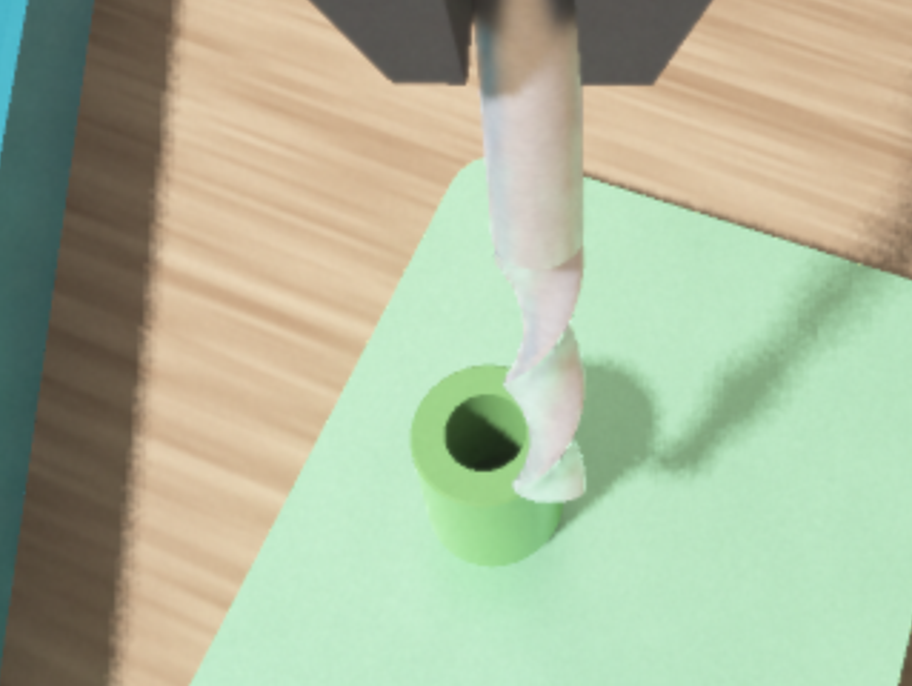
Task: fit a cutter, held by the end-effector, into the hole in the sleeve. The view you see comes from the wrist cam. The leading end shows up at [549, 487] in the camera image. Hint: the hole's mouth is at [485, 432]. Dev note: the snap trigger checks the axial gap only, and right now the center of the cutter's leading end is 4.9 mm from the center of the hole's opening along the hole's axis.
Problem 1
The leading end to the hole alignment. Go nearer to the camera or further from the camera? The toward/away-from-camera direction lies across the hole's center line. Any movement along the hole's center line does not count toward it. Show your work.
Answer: Leading end at [549, 487], hole at [485, 432]
Gap along the axis ≈ 4.9 mm
Pushed straight in, it lands at [550, 501]
Its miss has a component of 77.5 px nearer to the camera
Scale that way ≈ 7.62 px/mm
Offset = 77.5 / 7.62 = 10.2 mm
Answer: Further
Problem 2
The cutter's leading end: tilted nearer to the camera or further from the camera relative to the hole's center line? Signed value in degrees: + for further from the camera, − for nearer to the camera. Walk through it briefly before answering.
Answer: Leading end at [549, 487]
50 mm back along its center line: [537, 223]
If it were straight, that would be at [536, 288]
The difference has a component of 67.8 px further from the camera
At about 9.34 px/mm, that's 67.8 / 9.34 = 7.3 mm
Its rear end leans asin(7.3 / 50) = 8° that way, so its leading end points nearer to the camera
Answer: -8
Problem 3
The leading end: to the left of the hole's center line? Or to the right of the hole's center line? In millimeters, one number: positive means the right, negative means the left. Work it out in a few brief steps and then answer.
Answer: Leading end at [549, 487], hole at [485, 432]
Gap along the axis ≈ 4.9 mm
Pushed straight in, it lands at [550, 501]
Its miss has a component of 56.8 px to the right
Scale that way ≈ 7.99 px/mm
Offset = 56.8 / 7.99 = 7.1 mm
Answer: 7.1
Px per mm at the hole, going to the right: 7.9
